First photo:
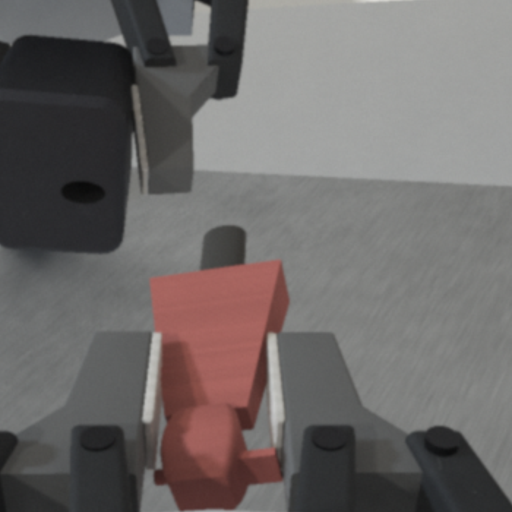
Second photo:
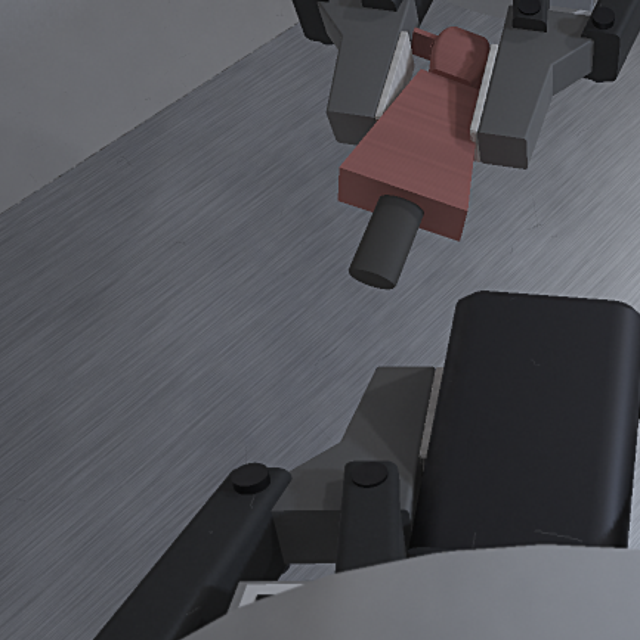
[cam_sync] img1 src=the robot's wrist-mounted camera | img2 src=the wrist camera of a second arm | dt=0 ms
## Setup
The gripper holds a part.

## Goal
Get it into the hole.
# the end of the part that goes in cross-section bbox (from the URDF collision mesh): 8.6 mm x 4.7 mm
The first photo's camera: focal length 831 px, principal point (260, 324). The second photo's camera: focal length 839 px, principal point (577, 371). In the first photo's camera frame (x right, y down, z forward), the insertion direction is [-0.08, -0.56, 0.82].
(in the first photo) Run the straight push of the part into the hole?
No. Tilt the part's back end 5° to the right and 7° nearer to the camera, pivoting on its leading end. Twist it 17° clockwise, as seen from its back end. Shift the part 28.4 mm to the left and 1.2 mm nearer to the camera. Then push it straight in.
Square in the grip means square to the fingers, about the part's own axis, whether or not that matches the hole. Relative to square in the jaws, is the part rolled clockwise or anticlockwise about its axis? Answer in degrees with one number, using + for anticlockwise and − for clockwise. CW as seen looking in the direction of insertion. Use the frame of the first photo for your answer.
13
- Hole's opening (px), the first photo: (83, 192)
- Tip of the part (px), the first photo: (225, 234)
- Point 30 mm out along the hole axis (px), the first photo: (66, 268)
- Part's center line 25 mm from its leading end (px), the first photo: (218, 317)
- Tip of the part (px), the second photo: (371, 279)
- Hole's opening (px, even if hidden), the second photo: (522, 347)
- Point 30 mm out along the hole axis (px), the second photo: (545, 197)
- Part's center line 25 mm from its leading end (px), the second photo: (413, 176)
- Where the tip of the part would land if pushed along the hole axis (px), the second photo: (357, 337)
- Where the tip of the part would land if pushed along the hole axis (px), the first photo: (222, 208)
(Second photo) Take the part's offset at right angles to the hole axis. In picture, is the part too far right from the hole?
No
